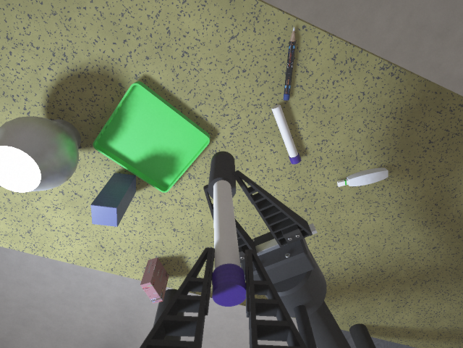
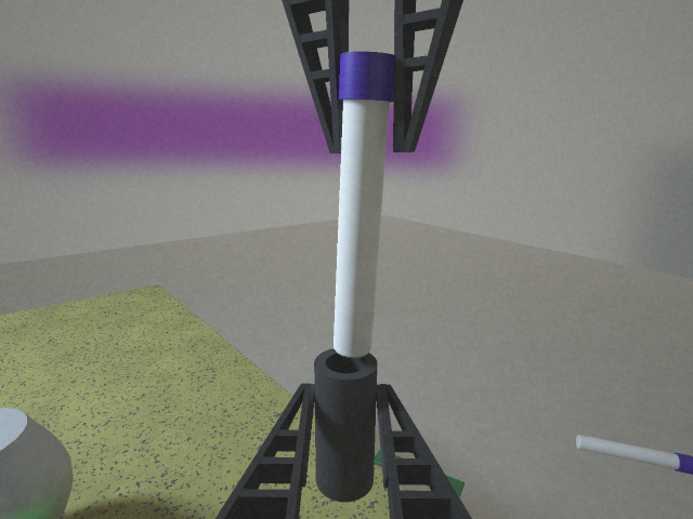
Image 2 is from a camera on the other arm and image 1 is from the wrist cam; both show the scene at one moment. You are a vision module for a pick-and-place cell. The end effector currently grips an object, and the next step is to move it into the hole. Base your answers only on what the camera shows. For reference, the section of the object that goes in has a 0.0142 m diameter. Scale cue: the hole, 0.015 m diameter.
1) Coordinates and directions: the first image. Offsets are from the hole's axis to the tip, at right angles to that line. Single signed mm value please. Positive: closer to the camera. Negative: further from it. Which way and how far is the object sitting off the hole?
5
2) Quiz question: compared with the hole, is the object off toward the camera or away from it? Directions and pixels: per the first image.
Toward it
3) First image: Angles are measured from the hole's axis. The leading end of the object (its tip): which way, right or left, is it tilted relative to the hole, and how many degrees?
Left, 3°
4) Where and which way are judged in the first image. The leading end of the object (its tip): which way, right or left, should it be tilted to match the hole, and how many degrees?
Right, 3°
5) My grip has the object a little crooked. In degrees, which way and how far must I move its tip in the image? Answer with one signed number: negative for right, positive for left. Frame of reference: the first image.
-3°
